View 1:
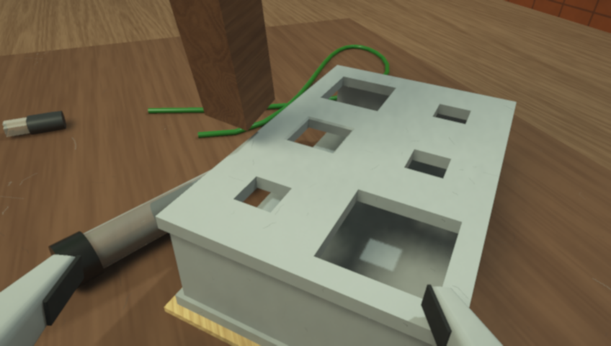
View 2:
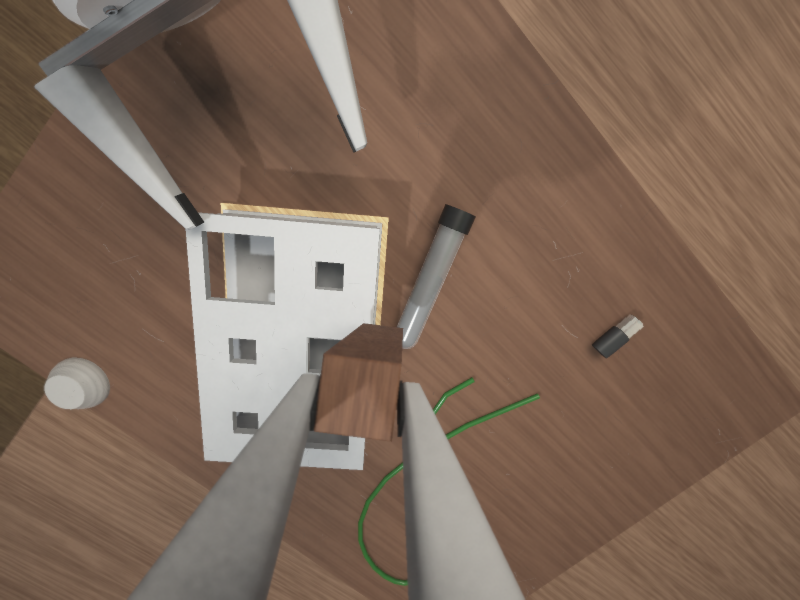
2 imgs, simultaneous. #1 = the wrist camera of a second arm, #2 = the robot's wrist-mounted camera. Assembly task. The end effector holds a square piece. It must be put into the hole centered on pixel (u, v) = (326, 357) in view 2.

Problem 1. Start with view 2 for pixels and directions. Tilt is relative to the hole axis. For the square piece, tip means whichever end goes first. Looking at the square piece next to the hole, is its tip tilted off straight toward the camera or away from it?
Its tip is tilted off away from the camera.
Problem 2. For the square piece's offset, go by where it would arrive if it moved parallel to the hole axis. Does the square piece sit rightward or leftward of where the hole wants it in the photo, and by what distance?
Rightward, 31.3 mm
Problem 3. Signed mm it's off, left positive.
-31.3 mm
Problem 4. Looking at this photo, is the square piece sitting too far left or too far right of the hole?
It's sitting too far right.
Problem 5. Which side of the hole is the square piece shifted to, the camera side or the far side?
The camera side, 23.9 mm.
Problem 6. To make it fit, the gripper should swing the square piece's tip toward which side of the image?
Left
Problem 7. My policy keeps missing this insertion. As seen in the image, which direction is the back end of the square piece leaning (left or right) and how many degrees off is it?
Left, 6 degrees
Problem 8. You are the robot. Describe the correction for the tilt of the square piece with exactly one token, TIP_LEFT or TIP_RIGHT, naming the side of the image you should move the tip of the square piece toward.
TIP_LEFT
